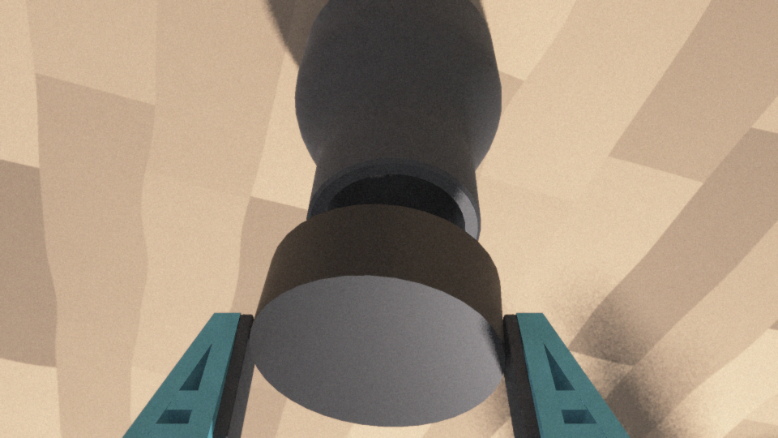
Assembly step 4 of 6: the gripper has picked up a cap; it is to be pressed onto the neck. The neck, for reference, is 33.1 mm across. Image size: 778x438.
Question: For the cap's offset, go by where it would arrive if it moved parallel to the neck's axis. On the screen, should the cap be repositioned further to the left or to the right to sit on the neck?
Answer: It should be repositioned further to the right.
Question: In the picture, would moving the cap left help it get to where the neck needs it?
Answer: No
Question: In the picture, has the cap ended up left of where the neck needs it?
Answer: Yes
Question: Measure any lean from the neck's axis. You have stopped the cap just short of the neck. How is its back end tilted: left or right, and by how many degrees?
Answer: Left, 3°
